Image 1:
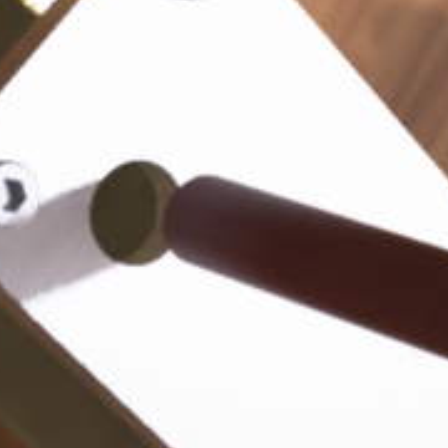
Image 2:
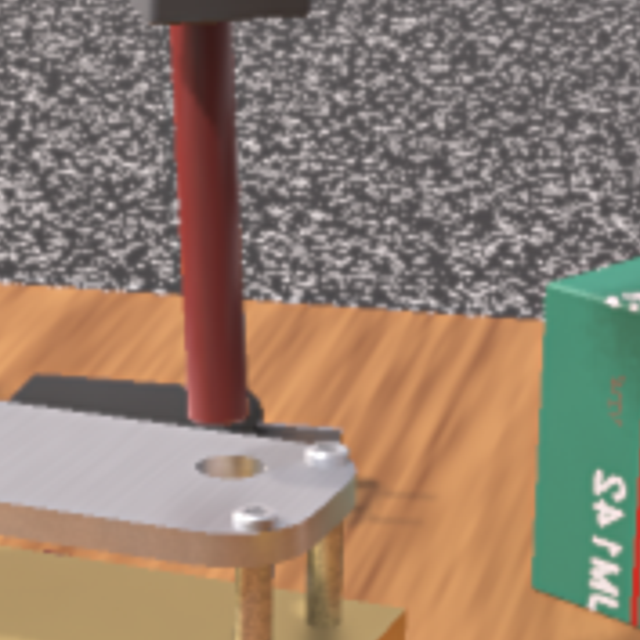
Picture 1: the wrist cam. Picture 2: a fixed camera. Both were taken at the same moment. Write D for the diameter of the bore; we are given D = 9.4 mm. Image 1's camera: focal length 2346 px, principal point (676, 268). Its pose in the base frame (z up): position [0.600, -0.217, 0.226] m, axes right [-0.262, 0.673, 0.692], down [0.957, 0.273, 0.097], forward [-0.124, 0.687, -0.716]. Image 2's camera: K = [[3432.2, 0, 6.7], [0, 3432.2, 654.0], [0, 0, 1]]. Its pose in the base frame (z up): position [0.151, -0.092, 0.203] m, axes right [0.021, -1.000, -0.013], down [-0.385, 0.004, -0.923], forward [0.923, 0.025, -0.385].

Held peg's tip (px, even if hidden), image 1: (200, 218)
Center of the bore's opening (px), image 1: (138, 213)
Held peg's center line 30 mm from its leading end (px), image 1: (420, 294)
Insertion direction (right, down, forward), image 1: [-0.69, -0.10, 0.72]
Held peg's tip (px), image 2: (218, 419)
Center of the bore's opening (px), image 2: (231, 466)
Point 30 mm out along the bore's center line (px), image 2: (233, 248)
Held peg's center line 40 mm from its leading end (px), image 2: (205, 116)
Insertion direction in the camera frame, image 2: [0.01, 0.92, 0.39]
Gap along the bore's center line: 6.9 mm
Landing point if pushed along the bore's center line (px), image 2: (218, 468)
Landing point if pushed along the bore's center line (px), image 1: (156, 212)
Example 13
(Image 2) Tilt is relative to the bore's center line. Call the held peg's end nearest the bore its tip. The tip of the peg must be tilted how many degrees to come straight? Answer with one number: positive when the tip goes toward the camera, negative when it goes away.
-6°
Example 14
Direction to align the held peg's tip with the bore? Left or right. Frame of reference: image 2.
Right
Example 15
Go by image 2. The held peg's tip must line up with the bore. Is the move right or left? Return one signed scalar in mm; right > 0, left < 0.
1.7
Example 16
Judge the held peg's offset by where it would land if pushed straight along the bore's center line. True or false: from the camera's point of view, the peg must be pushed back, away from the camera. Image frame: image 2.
True
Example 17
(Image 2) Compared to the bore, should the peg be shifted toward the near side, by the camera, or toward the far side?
Toward the far side, 0.7 mm.
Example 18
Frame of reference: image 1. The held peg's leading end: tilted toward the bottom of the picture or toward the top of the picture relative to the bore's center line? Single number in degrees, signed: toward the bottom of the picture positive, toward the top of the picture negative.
-6
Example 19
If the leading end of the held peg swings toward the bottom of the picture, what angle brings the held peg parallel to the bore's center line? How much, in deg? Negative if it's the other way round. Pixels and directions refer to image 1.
6
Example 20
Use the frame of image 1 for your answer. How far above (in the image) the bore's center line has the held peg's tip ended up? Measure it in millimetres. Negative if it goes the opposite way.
0.3
